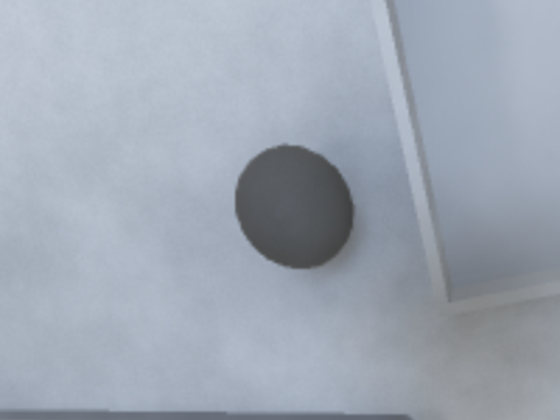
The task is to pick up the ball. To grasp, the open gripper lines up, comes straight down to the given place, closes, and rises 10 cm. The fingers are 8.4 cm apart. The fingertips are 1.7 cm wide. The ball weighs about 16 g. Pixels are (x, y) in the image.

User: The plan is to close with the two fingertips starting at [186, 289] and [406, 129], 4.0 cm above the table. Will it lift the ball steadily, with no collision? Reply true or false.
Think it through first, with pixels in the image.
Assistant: Way in: clear.
Between the pads: nothing. They close 0.3 cm short of it.
Answer: false
